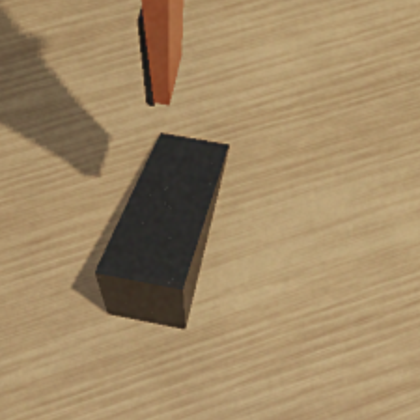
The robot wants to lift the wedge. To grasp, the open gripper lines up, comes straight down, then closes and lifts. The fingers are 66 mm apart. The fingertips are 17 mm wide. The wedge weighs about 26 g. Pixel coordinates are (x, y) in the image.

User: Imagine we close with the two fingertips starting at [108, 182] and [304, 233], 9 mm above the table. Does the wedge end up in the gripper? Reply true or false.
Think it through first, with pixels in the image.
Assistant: Way in: clear.
The fingers overlap it by 9 mm from their tips.
Width at the pads: 26 mm
Once gripped, the pads press on it head-on.
Weight: about 26 g
Center of mass: [164, 236], 13 mm horizontally from the middle of where it's gripped
The pads can hold that.
Answer: true
